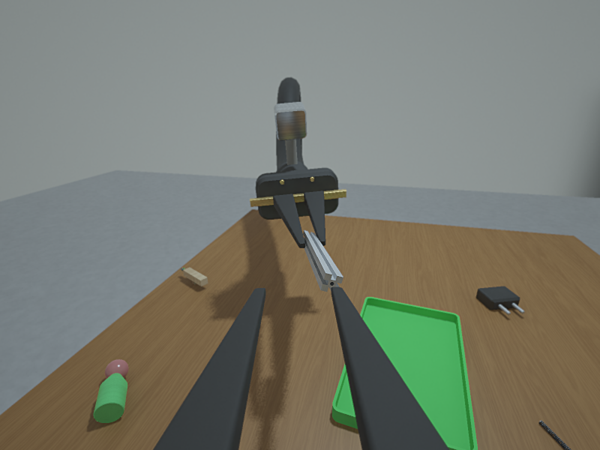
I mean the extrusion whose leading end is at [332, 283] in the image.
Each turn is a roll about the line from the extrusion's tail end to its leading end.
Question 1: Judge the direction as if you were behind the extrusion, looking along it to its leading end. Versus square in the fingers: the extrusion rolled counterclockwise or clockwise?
Counterclockwise
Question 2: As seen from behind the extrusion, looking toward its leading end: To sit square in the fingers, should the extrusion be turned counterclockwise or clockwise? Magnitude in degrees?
21° clockwise
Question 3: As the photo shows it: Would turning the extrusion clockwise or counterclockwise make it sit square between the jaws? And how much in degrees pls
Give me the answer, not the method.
21° counterclockwise
